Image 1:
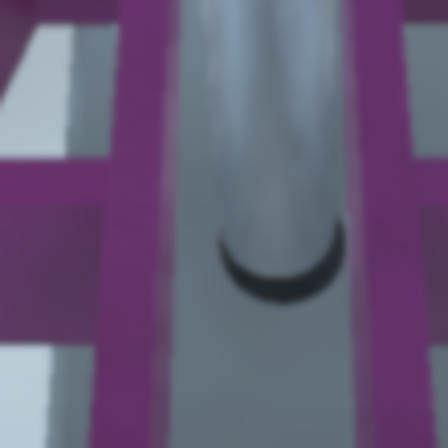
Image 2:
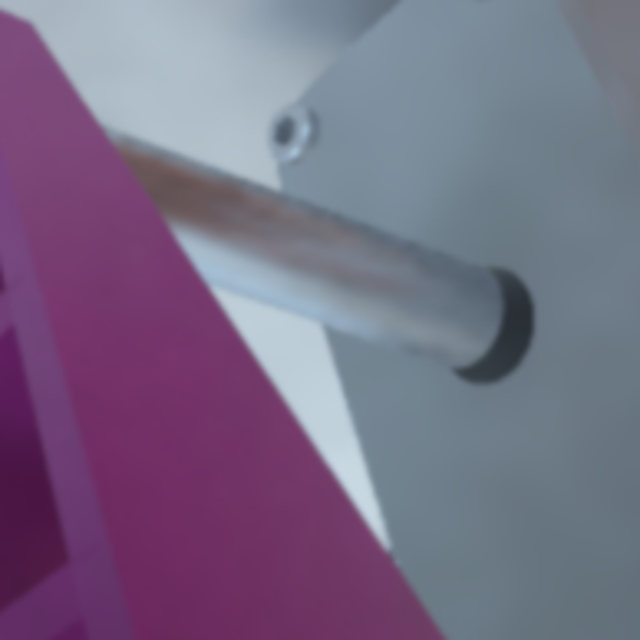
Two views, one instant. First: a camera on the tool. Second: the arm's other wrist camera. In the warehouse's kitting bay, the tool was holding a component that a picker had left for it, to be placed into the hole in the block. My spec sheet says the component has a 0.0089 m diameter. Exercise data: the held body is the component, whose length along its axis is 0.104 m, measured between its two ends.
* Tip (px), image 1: [277, 224]
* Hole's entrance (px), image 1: [282, 242]
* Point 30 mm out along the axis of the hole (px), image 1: [285, 59]
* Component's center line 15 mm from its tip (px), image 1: [273, 121]
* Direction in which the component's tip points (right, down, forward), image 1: [0.03, 0.68, 0.73]
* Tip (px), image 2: [461, 316]
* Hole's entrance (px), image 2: [485, 324]
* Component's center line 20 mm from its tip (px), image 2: [272, 248]
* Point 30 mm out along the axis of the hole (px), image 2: [208, 244]
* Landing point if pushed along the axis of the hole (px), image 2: [479, 321]
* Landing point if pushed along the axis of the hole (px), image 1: [277, 236]
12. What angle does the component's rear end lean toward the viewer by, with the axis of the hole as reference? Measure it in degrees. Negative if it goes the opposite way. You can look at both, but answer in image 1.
-5
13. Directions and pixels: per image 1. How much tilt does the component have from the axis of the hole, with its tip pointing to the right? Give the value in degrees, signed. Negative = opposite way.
2
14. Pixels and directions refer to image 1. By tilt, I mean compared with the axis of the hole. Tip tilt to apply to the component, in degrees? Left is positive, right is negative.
+2°
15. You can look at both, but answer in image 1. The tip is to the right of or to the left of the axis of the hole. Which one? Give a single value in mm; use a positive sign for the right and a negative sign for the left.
-0.4
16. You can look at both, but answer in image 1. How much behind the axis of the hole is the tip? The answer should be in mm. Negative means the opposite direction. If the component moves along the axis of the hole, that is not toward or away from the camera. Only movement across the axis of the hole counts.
0.5
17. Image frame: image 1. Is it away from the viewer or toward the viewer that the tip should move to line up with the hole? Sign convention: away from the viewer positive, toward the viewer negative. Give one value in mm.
-0.5
